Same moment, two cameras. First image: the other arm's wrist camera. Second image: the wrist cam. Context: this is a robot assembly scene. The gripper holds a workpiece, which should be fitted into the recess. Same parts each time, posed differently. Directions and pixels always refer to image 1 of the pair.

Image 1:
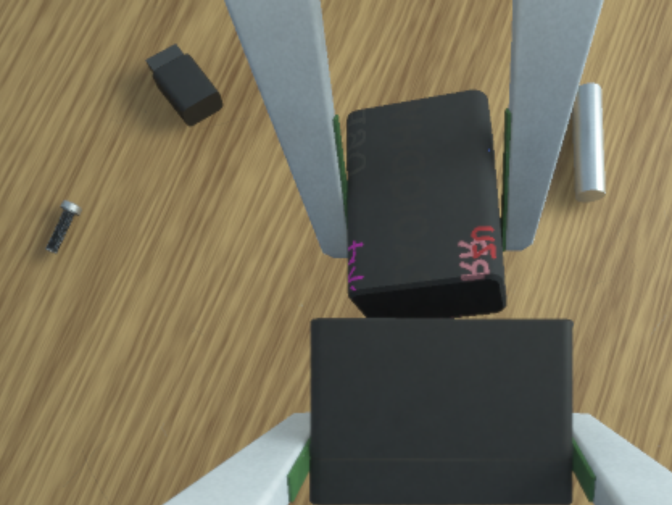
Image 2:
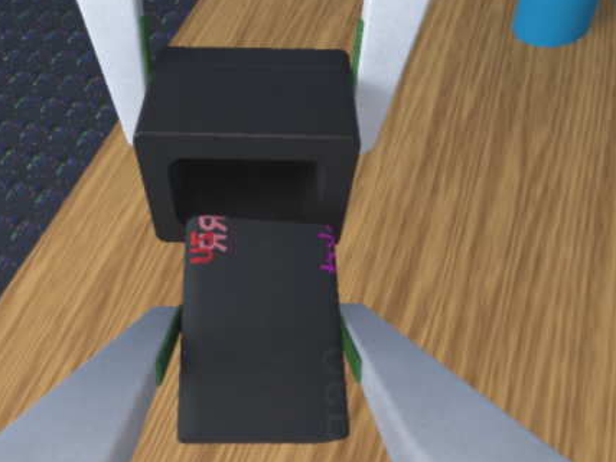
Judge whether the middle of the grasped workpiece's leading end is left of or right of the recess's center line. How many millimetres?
2.6 mm left
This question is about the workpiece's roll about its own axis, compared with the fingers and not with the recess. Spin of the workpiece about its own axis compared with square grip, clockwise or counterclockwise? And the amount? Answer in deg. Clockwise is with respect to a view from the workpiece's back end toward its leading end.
11° clockwise
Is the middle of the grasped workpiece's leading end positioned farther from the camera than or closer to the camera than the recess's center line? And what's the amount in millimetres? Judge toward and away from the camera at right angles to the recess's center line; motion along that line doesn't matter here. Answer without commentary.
7.9 mm farther
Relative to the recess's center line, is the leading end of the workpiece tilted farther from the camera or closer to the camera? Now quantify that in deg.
14° closer
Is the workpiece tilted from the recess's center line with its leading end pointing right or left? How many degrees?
3° right
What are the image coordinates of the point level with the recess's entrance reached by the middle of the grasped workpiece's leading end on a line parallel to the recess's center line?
(430, 332)

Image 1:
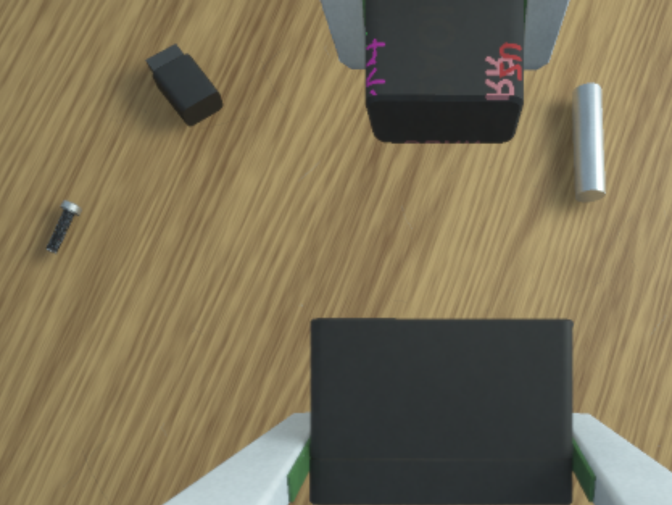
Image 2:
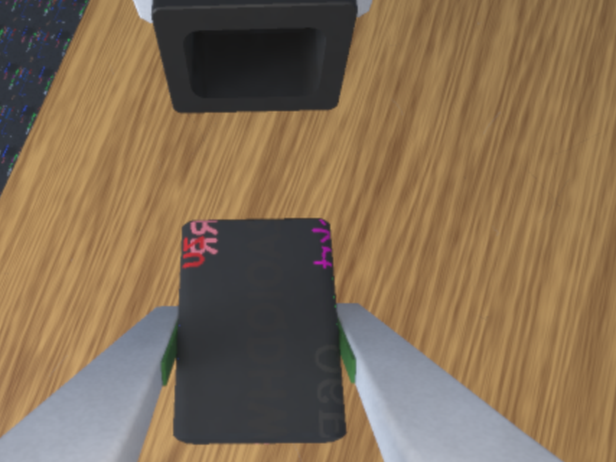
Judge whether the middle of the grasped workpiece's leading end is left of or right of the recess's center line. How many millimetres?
0.4 mm right
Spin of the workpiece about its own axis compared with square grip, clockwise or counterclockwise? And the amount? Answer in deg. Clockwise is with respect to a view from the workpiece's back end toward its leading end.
0°
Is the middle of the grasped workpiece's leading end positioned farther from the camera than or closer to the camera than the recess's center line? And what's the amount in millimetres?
7.2 mm farther
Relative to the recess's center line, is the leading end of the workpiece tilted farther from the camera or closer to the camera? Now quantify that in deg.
0°
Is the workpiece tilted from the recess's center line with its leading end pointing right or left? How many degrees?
0°
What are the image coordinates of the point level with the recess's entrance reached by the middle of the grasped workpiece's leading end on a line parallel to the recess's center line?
(443, 332)

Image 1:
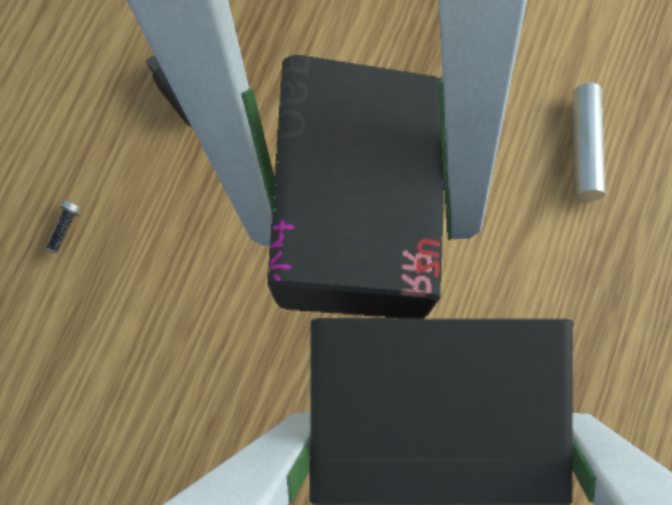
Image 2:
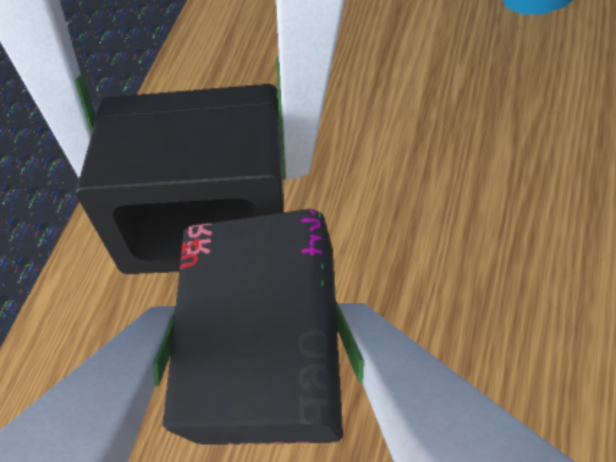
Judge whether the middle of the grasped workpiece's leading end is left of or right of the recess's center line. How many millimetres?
19.4 mm left
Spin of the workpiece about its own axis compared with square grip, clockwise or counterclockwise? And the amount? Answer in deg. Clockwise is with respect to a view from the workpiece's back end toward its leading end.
15° counterclockwise
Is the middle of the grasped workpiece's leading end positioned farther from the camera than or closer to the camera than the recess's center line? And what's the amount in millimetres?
0.3 mm closer
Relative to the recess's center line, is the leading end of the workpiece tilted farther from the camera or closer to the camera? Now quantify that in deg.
6° closer
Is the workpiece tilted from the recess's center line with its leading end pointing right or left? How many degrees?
2° left
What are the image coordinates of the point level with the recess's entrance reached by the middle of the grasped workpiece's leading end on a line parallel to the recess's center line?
(354, 327)

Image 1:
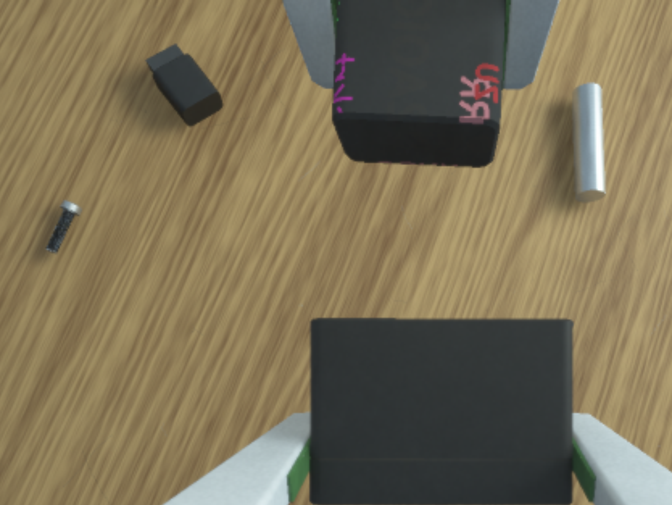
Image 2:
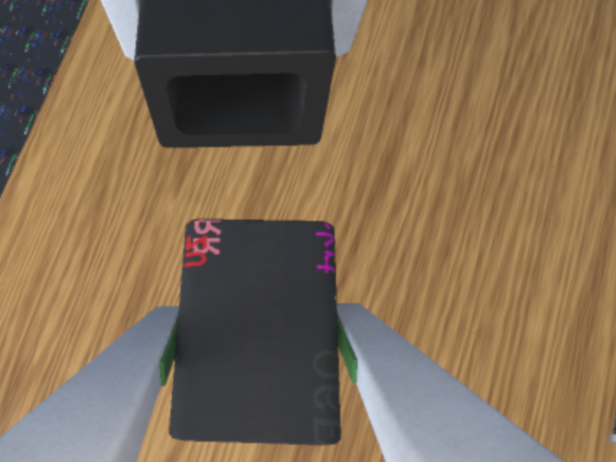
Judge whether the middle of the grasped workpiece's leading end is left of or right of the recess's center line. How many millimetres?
5.6 mm left
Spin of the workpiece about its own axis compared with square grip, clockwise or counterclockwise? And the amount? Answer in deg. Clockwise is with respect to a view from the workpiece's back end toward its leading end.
0°
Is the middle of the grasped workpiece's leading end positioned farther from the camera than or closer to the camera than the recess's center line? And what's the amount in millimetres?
0.3 mm farther
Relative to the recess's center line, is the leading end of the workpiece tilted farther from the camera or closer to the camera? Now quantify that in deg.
1° closer
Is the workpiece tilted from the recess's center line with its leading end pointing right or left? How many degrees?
2° left
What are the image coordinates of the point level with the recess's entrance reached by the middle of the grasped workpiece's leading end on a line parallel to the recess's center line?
(416, 329)

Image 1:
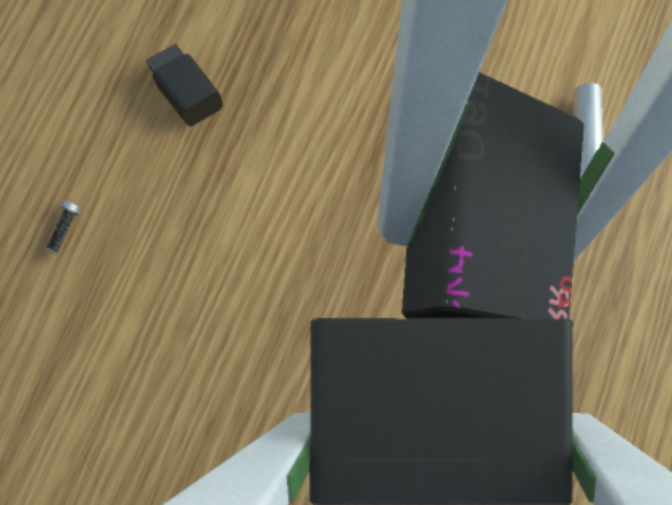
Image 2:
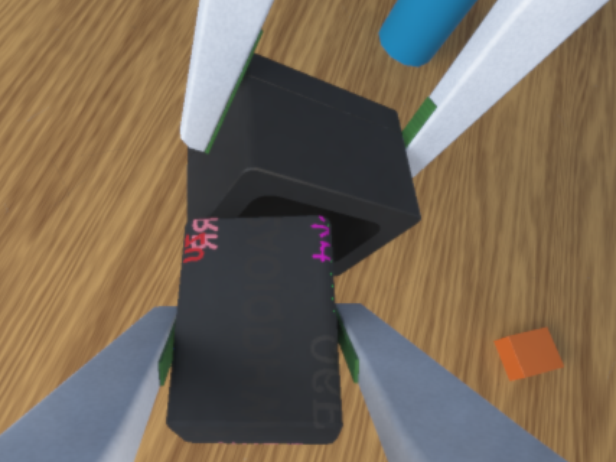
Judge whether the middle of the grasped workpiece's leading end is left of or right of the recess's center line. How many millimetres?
10.0 mm right
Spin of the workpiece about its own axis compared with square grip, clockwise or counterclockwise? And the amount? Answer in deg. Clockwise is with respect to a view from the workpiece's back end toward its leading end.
4° counterclockwise
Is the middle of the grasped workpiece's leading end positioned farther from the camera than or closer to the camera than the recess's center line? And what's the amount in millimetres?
5.0 mm farther
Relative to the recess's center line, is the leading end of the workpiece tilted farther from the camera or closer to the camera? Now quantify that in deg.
0°
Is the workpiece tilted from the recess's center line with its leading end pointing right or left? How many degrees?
4° left
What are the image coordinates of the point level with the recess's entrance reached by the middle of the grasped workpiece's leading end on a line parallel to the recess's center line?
(485, 331)

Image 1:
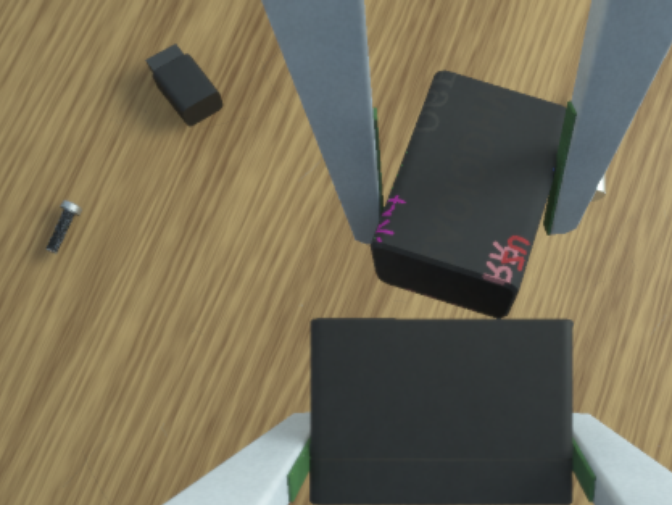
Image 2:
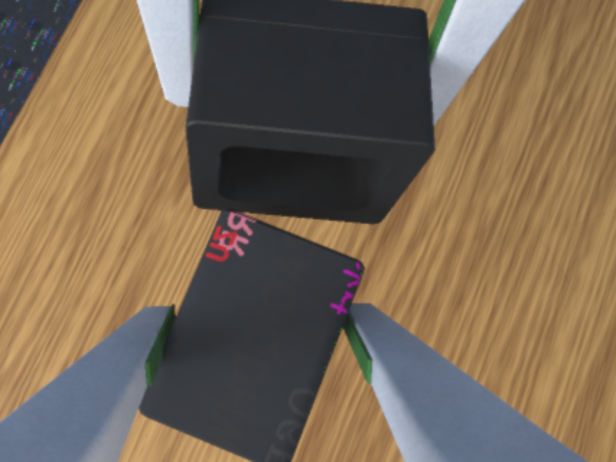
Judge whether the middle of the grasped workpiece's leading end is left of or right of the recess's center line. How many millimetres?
0.1 mm left
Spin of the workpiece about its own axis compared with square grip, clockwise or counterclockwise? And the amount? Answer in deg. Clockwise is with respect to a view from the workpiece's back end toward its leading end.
2° clockwise
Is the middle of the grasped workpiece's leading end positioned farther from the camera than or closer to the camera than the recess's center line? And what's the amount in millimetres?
9.5 mm farther
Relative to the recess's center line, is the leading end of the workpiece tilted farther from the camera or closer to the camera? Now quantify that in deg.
12° closer
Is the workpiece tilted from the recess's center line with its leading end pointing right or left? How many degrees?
17° left
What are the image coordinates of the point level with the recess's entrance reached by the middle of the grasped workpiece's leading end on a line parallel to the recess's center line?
(441, 333)
